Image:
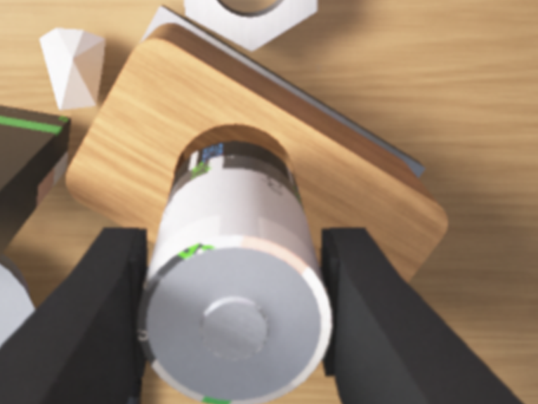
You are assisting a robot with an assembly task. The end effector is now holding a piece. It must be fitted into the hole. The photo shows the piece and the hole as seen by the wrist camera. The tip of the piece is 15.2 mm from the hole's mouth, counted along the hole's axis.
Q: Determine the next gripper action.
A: It's lined up and straight, so push it straight in.
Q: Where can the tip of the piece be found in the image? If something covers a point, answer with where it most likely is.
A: (234, 203)
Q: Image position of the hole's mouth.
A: (234, 183)
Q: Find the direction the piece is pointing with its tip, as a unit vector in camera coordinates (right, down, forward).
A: [0.00, -0.34, 0.94]
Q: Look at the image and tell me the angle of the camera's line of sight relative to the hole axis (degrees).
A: 18.4°
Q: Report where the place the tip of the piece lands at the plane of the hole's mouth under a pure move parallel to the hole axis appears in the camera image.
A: (234, 184)
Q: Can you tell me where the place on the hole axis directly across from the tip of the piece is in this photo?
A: (234, 202)
